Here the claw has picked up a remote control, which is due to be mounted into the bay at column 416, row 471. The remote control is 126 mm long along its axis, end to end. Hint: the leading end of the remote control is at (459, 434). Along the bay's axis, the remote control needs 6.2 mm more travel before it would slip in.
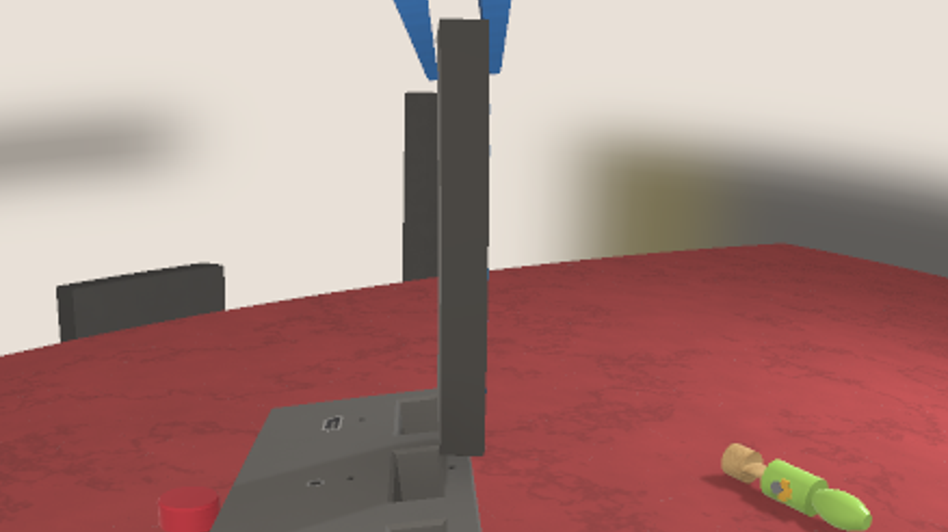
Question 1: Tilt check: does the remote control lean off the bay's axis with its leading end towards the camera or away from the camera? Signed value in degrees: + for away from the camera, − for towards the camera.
0
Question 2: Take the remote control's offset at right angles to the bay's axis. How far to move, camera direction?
13.0 mm toward the camera.
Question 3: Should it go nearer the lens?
Yes
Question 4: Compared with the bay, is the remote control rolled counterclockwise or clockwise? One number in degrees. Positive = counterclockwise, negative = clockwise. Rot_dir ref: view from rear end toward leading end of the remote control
0
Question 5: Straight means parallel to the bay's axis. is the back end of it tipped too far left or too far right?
right
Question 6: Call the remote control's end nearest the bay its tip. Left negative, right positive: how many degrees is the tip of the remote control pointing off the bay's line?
-7°
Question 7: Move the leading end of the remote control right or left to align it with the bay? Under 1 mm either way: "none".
Left
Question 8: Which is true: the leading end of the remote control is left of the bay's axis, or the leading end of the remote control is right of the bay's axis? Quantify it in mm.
14.7 mm right
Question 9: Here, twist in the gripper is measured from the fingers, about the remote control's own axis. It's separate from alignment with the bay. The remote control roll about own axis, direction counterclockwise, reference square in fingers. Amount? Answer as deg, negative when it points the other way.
0
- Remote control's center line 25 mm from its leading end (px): (460, 357)
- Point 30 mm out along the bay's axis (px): (404, 378)
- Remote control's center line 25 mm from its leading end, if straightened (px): (450, 358)
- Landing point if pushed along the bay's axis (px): (461, 452)
